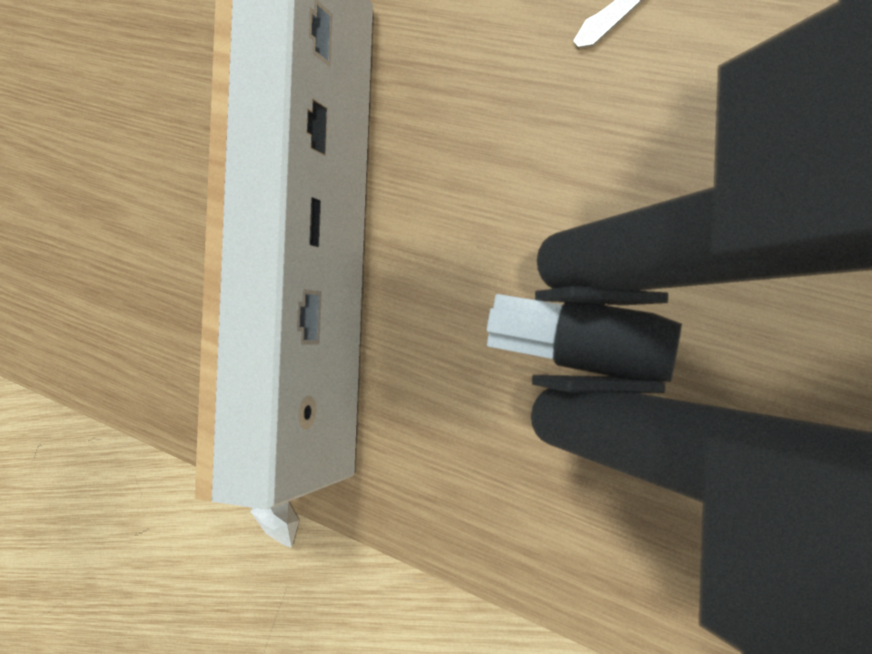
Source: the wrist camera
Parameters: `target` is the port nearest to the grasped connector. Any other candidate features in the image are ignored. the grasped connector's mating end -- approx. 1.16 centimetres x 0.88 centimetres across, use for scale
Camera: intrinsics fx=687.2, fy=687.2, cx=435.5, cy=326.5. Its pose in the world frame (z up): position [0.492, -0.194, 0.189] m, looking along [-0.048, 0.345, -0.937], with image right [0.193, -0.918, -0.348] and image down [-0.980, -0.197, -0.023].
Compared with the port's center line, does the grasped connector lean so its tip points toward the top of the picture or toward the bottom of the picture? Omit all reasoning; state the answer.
up
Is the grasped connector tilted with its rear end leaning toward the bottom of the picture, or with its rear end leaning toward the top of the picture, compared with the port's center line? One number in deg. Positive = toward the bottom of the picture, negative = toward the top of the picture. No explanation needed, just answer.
8
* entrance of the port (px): (311,317)
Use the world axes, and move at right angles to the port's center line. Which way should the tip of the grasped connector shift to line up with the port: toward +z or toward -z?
-z
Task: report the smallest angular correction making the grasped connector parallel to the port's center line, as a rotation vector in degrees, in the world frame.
[1, 0, 8]
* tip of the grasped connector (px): (495,320)
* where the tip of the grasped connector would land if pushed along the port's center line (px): (297,314)
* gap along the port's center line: 51 mm
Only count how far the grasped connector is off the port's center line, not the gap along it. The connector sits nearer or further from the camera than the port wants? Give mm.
Nearer, 7 mm.
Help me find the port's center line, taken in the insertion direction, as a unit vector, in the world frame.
[-0.17, 0.99, 0.00]
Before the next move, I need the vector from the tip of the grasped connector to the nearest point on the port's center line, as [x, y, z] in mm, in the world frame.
[-0.5, -0.1, -6.8]
